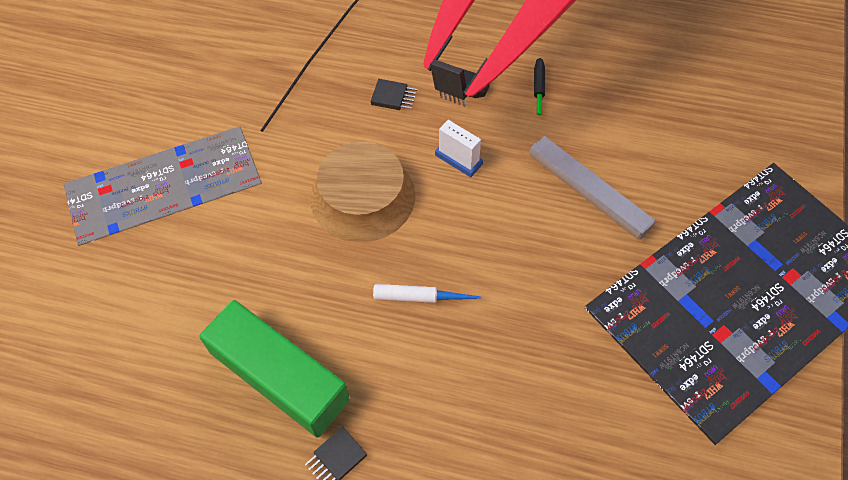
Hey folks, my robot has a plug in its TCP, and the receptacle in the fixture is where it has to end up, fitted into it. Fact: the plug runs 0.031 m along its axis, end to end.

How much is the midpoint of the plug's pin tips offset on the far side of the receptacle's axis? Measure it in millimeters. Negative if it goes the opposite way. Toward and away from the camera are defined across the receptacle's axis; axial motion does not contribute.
-0.9

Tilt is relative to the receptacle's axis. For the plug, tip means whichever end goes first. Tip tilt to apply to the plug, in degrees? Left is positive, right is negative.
+9°

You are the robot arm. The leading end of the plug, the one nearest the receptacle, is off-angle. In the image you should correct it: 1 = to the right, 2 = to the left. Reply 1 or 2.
2

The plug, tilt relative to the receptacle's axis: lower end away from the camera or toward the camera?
Toward

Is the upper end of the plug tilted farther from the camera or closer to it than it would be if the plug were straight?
farther

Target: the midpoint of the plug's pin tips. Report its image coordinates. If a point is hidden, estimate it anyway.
[453, 101]

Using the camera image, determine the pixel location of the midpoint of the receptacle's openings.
[460, 133]

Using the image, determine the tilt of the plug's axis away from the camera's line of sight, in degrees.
45°

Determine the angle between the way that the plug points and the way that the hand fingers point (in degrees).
61°

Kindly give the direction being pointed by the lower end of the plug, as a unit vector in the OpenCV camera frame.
[0.16, 0.57, 0.81]

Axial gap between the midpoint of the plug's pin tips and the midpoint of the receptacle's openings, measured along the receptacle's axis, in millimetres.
34.8 mm

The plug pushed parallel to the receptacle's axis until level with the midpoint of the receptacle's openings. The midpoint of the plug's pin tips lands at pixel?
[451, 134]
